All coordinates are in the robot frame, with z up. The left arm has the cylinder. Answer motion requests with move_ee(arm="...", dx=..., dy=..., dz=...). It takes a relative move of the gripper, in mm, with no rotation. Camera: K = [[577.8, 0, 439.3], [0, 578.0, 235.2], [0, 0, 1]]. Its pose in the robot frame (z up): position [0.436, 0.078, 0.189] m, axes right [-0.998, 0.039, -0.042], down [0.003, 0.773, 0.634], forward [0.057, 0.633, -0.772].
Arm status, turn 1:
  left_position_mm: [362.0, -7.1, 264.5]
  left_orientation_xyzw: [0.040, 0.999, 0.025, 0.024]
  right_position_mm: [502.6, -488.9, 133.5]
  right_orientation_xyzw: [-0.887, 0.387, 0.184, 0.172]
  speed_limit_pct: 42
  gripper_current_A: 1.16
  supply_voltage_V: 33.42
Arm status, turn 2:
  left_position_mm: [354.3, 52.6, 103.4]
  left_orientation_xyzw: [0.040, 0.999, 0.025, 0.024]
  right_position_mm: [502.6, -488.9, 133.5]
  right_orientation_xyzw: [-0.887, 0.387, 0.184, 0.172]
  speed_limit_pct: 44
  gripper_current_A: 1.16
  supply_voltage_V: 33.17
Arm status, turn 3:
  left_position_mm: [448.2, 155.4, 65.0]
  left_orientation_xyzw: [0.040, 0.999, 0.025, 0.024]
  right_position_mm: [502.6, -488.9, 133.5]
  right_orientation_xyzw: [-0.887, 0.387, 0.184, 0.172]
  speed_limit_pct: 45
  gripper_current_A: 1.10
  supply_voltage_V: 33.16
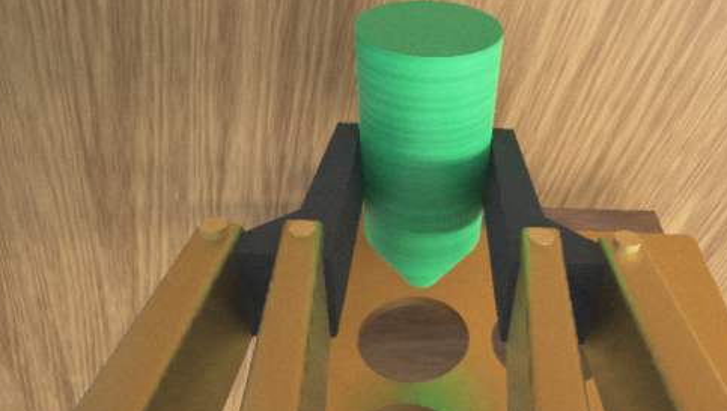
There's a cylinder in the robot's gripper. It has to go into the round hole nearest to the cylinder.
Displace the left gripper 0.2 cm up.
move_ee(arm="left", dx=0.0, dy=0.0, dz=2.0)
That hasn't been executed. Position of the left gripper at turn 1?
[362.0, -7.1, 264.5]
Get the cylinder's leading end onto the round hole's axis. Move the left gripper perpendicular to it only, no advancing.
move_ee(arm="left", dx=2.5, dy=-0.1, dz=3.2)
